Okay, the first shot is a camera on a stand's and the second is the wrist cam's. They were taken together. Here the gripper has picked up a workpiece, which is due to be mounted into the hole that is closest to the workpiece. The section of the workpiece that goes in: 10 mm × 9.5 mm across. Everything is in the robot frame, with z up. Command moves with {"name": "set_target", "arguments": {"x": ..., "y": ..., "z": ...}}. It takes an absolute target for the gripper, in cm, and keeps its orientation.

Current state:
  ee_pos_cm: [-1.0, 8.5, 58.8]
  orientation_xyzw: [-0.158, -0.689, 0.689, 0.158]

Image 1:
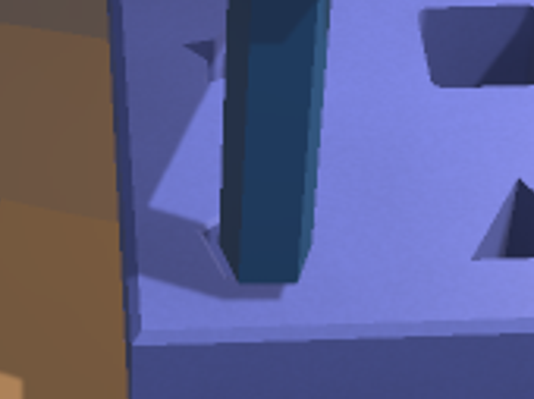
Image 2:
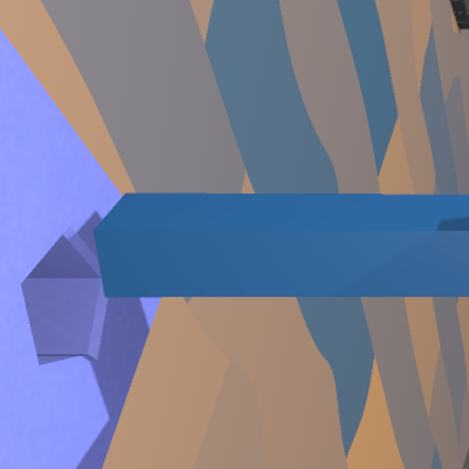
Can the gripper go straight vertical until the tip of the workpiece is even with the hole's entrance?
{"name": "set_target", "arguments": {"x": -1.0, "y": 8.5, "z": 58.5}}
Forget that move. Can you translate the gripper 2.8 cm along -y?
{"name": "set_target", "arguments": {"x": -1.0, "y": 5.7, "z": 58.8}}
